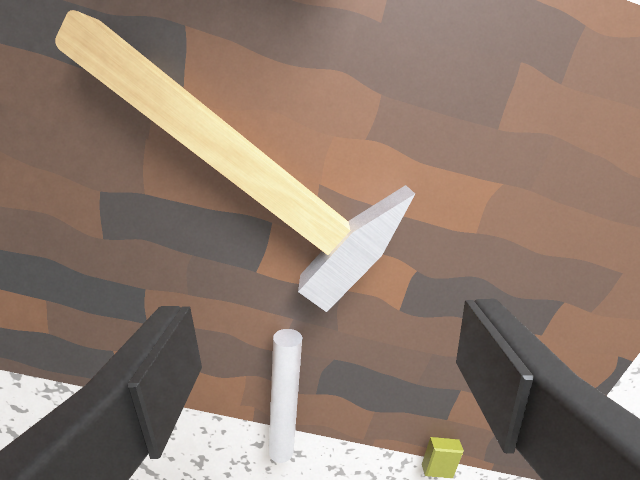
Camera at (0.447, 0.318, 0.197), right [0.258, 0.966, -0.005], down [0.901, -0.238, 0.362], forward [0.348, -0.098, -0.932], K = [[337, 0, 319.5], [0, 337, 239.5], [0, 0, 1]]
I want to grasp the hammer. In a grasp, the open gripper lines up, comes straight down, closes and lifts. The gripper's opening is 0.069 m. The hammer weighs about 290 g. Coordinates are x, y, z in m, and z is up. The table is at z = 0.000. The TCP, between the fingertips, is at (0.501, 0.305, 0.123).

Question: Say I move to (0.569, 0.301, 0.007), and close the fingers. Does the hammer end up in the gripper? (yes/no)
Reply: no

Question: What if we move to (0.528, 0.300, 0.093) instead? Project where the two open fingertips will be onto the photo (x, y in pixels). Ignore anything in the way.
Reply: (239, 347) and (423, 344)

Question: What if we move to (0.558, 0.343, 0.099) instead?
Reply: (368, 396) and (552, 393)

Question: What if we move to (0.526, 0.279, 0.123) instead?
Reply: (148, 424) and (380, 420)

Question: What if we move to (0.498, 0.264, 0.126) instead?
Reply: (42, 368) and (303, 363)
